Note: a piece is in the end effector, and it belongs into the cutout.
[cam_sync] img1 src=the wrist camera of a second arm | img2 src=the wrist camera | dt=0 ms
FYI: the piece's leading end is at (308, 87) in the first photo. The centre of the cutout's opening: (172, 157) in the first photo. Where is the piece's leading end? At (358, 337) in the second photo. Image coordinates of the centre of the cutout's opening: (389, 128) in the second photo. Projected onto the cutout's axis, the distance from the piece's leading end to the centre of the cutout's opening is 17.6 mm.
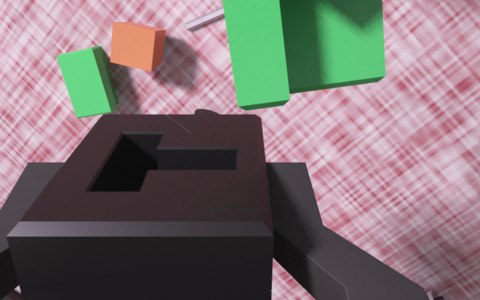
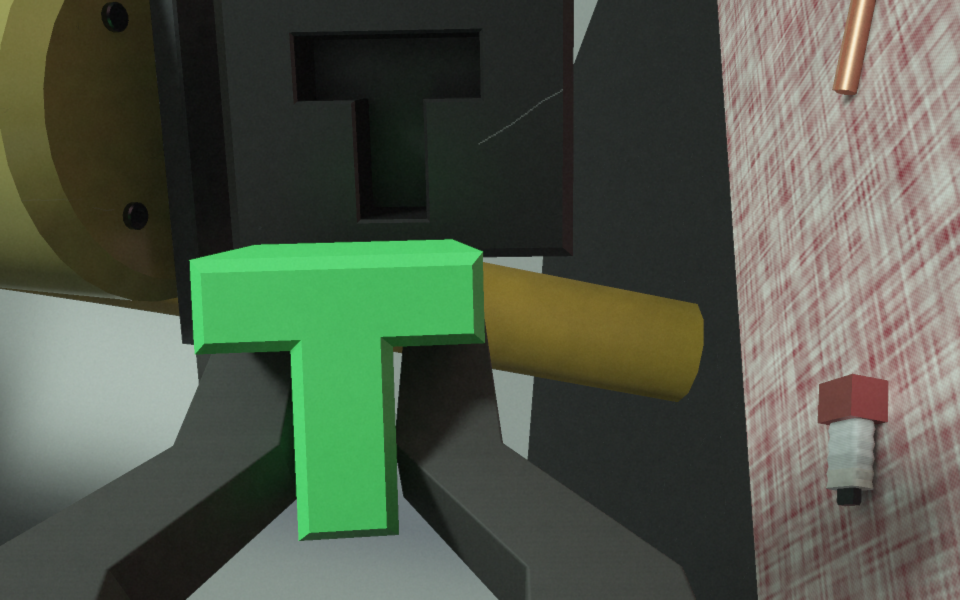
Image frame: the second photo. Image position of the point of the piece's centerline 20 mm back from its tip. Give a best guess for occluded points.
(353, 359)

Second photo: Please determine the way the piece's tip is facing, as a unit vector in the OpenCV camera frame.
[-0.11, -0.08, 0.99]

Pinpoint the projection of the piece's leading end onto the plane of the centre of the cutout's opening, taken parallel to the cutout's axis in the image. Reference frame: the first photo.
(303, 165)

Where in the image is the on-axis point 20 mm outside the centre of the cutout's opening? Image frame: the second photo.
(372, 136)

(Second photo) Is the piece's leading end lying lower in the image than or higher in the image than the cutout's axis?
Lower

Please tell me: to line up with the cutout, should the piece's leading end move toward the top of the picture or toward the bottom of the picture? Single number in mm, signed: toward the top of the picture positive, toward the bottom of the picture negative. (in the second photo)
29.4

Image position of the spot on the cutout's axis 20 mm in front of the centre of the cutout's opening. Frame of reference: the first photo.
(165, 71)

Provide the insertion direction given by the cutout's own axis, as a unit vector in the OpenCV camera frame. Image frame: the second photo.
[0.02, -0.22, 0.98]

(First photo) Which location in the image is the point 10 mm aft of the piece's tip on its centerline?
(303, 37)

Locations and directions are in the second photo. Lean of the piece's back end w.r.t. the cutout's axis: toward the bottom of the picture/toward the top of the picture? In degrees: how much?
8° up

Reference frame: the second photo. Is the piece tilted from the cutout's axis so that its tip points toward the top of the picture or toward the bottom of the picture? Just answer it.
Down

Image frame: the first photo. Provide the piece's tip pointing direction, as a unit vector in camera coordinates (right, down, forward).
[0.14, 0.95, 0.29]

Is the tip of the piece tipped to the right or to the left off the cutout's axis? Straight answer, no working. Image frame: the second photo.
Left

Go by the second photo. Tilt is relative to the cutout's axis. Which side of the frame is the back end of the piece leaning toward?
Right

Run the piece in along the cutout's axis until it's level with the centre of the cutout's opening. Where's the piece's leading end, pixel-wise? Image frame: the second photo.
(375, 308)

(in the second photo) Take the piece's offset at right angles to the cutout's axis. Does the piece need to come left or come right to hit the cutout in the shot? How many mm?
Right, 3.1 mm

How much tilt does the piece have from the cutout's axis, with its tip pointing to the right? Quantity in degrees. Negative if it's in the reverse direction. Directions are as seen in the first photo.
8

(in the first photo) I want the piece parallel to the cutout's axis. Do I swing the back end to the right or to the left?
Right
